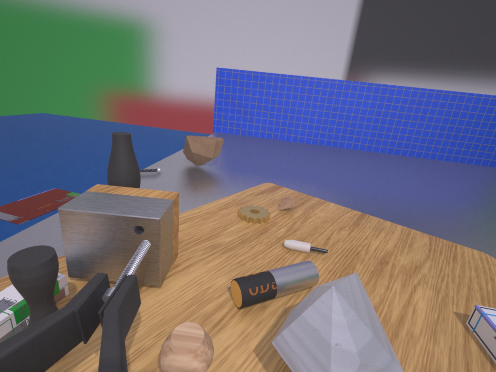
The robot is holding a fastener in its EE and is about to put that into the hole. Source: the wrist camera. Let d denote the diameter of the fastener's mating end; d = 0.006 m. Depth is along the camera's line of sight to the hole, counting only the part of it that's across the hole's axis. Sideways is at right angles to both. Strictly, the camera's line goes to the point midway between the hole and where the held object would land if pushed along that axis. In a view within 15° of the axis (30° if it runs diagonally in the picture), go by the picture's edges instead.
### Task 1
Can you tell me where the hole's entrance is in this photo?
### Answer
(139, 230)

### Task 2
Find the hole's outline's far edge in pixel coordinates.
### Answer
(136, 233)

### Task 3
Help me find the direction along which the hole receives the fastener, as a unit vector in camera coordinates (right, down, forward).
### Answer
[0.02, -0.34, 0.94]

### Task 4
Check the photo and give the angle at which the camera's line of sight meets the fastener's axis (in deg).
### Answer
48

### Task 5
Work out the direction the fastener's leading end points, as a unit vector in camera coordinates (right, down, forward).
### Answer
[0.09, -0.49, 0.87]

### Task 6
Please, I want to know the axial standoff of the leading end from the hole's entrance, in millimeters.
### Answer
17

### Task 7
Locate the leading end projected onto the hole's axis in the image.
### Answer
(128, 243)

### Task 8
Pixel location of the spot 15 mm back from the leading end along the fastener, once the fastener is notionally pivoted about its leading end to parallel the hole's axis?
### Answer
(136, 257)

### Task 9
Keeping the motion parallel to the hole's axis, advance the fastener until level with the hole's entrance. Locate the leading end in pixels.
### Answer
(155, 230)

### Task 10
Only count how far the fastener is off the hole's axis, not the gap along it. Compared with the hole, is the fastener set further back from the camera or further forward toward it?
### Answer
Further forward

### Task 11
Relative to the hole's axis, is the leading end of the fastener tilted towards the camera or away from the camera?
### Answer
Towards

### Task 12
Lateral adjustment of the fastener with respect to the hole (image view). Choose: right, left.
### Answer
Left

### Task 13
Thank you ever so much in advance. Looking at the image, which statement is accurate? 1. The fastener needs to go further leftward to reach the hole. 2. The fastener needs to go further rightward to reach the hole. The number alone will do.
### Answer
1
